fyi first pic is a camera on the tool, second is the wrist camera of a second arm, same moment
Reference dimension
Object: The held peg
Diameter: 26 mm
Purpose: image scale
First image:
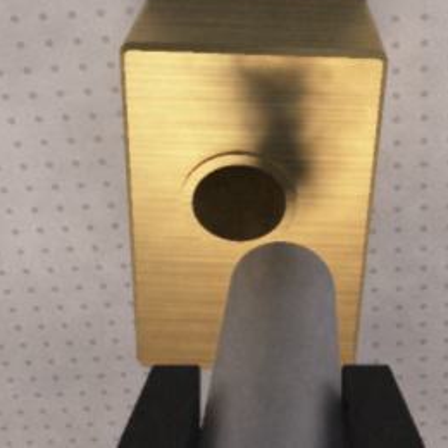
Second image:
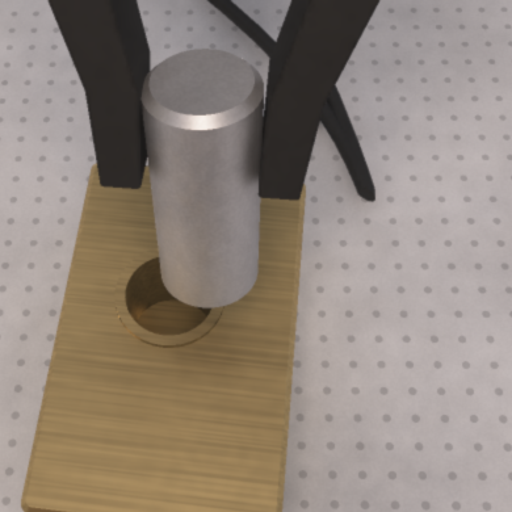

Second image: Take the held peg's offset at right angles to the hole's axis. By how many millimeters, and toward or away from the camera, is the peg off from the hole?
6.0 mm toward the camera.
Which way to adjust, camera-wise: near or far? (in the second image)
Far.
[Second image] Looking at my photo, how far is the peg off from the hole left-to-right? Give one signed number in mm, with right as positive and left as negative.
+11.5 mm
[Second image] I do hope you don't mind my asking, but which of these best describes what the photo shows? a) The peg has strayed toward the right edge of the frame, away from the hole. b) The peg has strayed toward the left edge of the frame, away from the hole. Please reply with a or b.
a
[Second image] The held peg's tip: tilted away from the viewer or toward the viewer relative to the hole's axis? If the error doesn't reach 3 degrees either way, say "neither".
Toward
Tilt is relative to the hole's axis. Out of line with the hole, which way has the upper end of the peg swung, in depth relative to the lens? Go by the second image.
Away from the lens
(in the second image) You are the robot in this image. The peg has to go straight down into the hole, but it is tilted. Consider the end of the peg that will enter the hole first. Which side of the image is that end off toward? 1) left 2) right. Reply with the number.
2
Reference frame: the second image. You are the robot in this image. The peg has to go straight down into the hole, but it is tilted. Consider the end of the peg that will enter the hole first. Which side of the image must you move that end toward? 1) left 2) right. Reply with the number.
1
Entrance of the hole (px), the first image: (239, 204)
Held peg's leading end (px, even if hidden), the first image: (282, 285)
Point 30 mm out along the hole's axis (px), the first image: (231, 290)
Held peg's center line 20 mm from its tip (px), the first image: (278, 343)
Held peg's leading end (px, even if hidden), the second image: (209, 273)
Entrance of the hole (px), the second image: (169, 294)
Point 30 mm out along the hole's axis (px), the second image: (165, 244)
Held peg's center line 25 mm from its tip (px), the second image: (206, 209)
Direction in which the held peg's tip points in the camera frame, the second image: [0.06, 0.60, 0.80]
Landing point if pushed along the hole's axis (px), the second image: (208, 311)
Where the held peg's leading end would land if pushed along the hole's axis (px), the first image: (281, 217)
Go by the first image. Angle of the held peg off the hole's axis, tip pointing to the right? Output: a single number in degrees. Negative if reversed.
3
